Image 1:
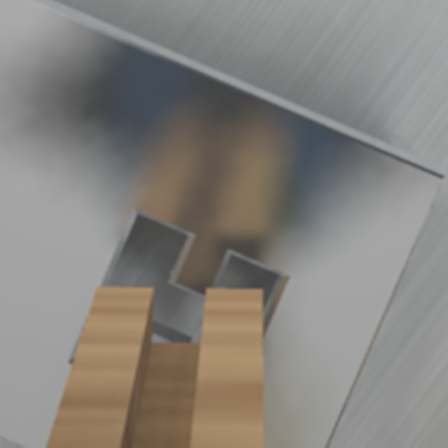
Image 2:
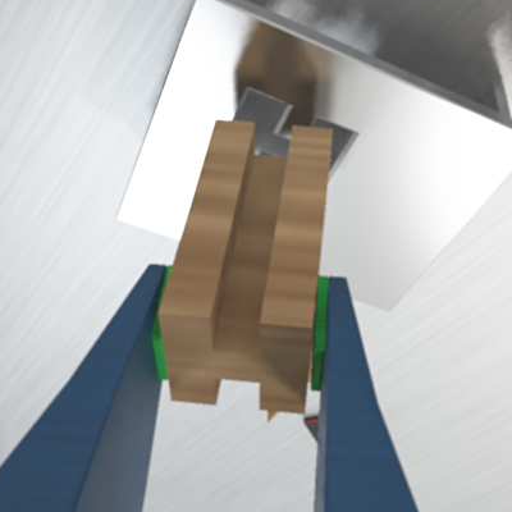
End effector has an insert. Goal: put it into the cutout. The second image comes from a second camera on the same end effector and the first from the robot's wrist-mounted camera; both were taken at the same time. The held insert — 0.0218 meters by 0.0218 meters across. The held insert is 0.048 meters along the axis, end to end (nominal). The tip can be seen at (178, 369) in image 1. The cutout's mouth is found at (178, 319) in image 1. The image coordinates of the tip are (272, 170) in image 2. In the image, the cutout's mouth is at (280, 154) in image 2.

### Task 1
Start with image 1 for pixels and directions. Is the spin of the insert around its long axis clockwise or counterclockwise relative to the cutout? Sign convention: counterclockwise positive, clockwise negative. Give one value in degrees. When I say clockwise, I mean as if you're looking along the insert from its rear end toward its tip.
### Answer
21.7

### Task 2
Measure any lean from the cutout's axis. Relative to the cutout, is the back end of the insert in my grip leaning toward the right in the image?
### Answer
Yes

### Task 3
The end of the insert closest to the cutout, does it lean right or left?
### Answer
It leans left.

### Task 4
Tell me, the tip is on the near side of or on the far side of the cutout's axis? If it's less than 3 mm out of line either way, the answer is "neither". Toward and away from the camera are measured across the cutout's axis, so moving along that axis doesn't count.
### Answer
neither

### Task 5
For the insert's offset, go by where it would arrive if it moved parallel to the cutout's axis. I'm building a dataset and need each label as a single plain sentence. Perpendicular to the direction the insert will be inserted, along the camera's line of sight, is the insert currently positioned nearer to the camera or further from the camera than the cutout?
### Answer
It is positioned further from the camera.

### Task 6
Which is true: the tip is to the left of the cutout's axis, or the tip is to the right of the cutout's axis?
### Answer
Right
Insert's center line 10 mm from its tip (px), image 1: (171, 418)
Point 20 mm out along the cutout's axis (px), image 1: (159, 409)
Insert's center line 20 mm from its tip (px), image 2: (259, 241)
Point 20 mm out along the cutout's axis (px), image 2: (272, 221)
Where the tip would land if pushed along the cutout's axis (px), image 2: (276, 145)
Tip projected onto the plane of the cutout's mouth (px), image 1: (184, 335)
